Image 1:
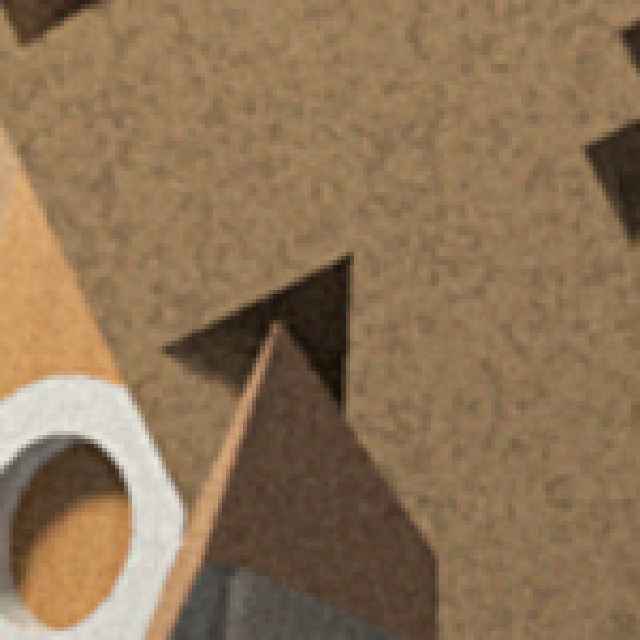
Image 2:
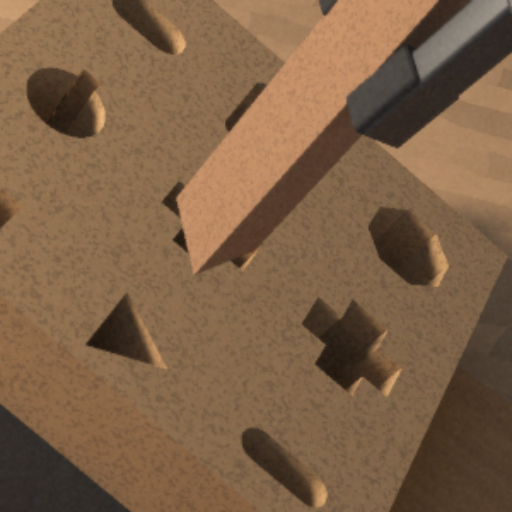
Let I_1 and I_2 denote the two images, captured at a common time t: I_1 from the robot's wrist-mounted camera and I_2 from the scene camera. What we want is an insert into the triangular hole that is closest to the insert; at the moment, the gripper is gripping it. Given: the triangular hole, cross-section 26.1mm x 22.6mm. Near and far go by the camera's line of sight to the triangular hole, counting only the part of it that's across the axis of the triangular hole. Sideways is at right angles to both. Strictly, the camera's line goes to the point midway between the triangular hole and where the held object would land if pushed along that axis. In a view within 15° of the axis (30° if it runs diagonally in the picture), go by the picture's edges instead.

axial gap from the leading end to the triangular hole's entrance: 38.6 mm
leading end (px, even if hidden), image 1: (294, 480)
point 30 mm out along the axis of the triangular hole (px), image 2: (179, 277)
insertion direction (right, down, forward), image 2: [-0.45, 0.46, 0.76]
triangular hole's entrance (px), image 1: (284, 359)

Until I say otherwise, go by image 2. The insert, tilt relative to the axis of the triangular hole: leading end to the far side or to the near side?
near side

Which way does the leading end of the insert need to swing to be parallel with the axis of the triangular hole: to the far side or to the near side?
far side

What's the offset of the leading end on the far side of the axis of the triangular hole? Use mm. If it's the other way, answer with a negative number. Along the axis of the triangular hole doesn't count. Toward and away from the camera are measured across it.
7.4

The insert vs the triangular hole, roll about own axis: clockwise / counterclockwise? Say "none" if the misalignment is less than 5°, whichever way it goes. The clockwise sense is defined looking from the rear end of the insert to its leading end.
counterclockwise

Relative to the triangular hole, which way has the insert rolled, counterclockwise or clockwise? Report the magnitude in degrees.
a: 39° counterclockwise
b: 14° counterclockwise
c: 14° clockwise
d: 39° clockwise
a
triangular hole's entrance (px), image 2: (126, 335)
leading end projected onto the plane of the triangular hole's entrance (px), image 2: (137, 319)
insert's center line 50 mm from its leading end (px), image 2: (319, 114)
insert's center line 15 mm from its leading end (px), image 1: (277, 556)
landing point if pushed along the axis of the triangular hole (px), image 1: (338, 328)
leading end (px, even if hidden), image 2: (206, 243)

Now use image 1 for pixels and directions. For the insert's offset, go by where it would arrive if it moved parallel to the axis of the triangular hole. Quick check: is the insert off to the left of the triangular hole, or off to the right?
It's off to the right.

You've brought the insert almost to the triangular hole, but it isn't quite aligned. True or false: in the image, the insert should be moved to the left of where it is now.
True
